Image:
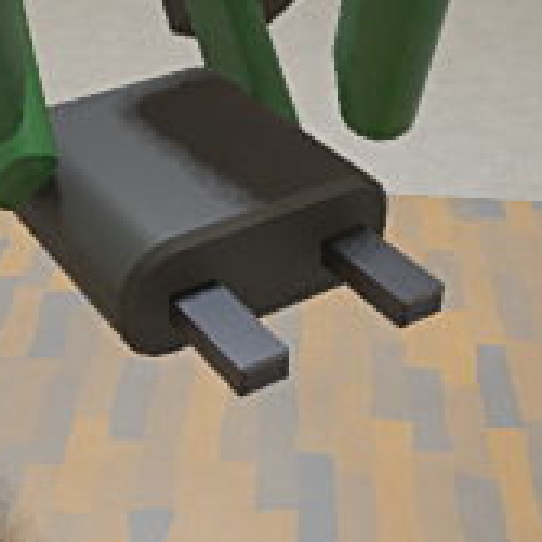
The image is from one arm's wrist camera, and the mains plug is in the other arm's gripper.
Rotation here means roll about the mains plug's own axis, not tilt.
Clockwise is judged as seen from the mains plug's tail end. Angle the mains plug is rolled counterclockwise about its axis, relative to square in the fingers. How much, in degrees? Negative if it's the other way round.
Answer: -23
